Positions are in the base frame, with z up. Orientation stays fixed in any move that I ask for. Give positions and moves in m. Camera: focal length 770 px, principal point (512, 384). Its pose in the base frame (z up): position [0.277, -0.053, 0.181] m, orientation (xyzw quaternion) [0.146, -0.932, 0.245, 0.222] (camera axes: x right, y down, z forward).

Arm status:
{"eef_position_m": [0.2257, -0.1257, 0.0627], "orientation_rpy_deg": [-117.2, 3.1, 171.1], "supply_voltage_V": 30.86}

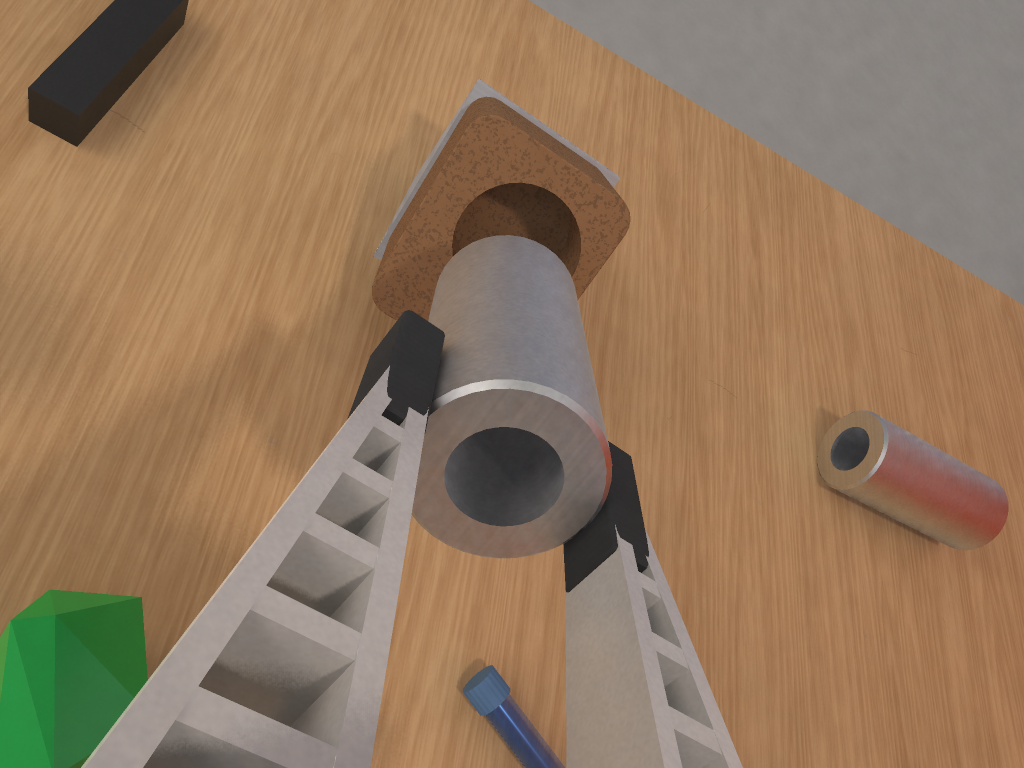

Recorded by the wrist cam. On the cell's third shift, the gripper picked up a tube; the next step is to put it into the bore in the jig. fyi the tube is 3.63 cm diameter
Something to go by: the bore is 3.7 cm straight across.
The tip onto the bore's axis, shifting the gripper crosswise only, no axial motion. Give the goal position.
[0.2249, -0.1298, 0.0691]
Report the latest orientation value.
[-117.2, 3.1, 171.1]
